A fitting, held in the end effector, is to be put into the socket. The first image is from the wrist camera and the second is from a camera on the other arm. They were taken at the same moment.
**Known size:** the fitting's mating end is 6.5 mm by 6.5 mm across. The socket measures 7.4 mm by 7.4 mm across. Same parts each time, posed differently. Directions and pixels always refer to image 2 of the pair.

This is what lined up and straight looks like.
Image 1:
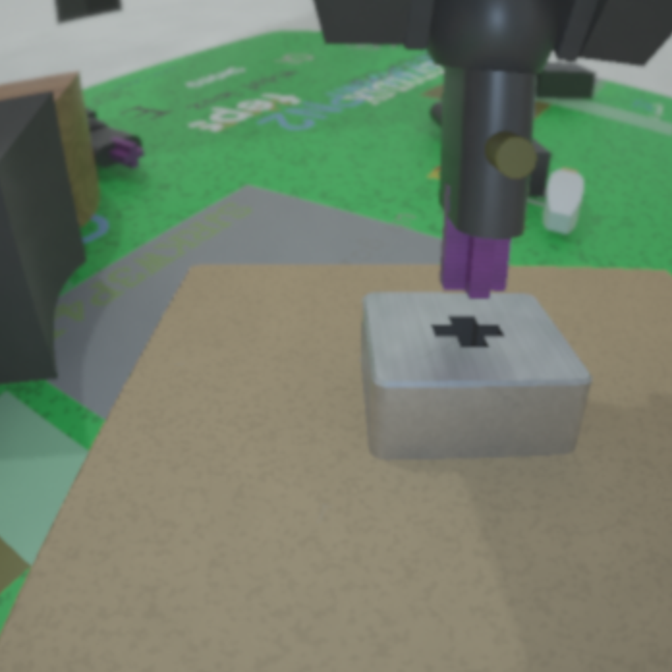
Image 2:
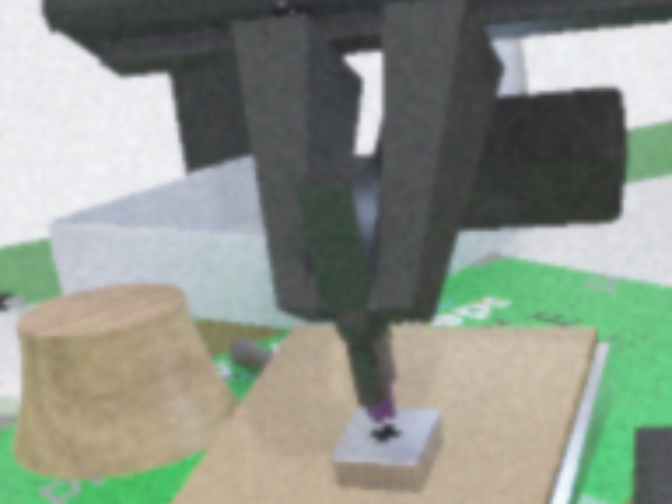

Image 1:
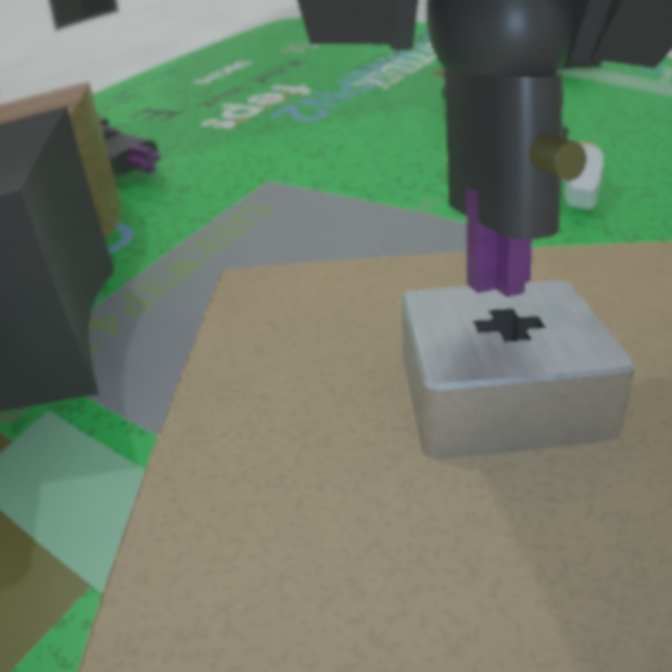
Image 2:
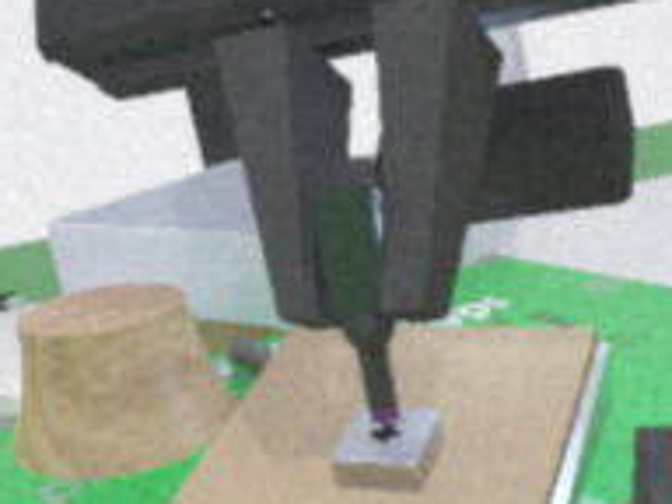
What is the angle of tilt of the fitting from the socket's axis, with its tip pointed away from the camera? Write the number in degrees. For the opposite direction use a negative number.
0
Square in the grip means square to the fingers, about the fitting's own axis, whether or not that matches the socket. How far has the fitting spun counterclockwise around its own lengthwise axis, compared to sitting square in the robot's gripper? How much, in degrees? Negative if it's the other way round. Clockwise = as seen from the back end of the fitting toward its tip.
17
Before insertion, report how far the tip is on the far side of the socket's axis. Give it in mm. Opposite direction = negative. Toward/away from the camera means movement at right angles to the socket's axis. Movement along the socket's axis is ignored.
-1
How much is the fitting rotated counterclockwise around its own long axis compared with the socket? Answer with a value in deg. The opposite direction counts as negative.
17
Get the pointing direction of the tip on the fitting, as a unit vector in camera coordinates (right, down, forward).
[0.19, 0.77, 0.61]
